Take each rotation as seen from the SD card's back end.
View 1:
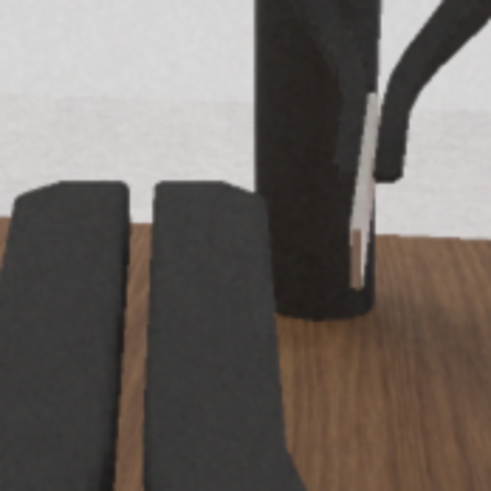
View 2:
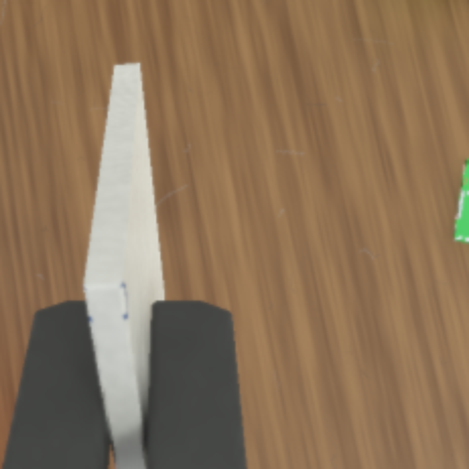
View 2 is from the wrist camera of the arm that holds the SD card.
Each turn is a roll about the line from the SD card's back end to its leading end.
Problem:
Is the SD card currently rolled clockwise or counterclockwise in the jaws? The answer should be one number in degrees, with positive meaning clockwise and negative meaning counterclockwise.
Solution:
-5

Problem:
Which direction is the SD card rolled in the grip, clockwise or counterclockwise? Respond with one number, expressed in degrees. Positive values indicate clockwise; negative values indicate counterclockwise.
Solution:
-5
